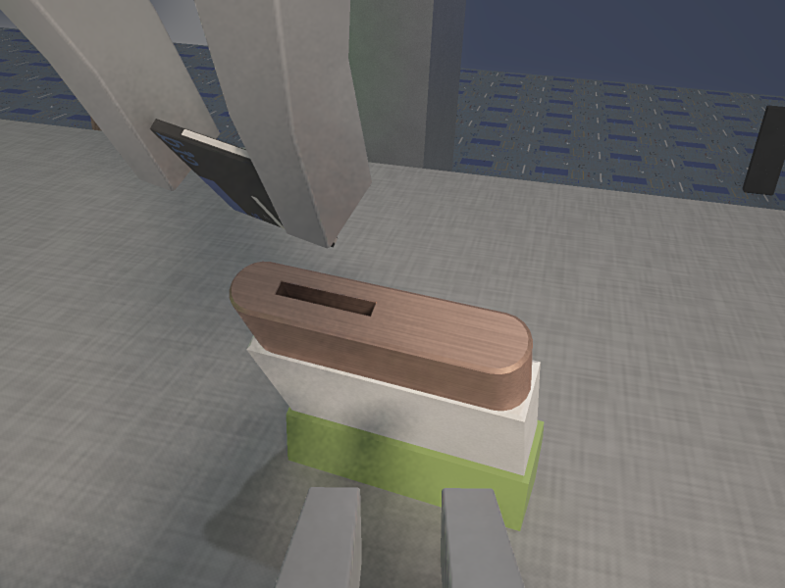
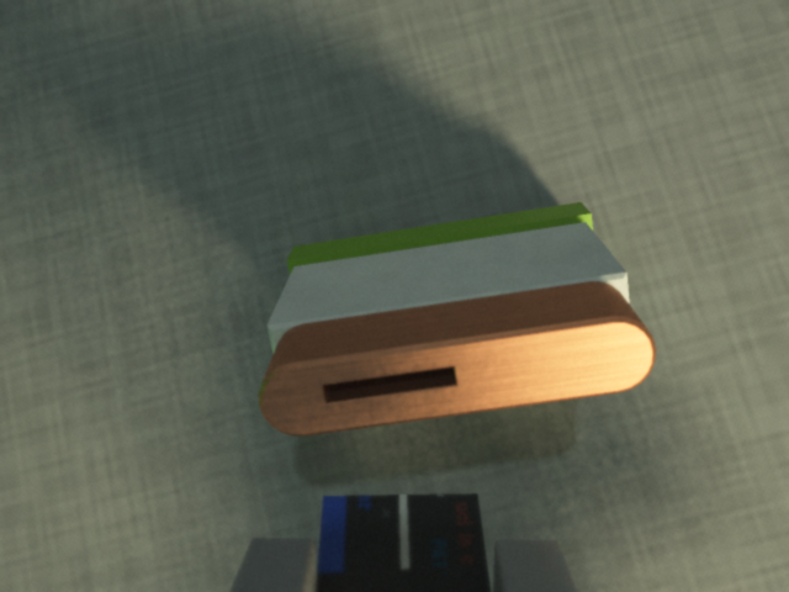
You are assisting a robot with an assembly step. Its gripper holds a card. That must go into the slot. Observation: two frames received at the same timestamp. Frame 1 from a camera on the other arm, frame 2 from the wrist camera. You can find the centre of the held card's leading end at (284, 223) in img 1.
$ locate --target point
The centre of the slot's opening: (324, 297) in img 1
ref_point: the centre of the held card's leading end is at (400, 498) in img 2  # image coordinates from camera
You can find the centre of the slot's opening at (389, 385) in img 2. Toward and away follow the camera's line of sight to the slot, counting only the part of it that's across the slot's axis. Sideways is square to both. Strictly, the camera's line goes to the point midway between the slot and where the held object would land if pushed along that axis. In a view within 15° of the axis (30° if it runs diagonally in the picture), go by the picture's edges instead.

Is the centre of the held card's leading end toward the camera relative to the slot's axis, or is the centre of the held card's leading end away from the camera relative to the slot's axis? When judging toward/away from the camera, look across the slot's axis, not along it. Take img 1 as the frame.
toward

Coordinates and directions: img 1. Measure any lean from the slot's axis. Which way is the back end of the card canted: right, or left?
It's canted left.

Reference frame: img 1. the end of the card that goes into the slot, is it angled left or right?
right

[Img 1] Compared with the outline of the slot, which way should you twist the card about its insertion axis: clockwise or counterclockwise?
Twist it counterclockwise.

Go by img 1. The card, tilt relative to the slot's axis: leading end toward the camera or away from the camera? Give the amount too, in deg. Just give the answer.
away, 9.4°

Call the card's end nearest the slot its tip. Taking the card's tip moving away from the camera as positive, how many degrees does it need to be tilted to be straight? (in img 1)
-9.4°
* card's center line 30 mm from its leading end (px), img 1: (216, 149)
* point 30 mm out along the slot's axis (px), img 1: (290, 226)
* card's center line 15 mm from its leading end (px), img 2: (402, 574)
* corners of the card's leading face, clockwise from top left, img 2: (323, 494), (477, 492), (477, 502), (323, 504)
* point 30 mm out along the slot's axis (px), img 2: (384, 461)
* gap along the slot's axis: 36.1 mm
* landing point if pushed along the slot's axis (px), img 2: (402, 400)
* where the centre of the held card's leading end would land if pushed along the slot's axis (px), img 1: (327, 311)
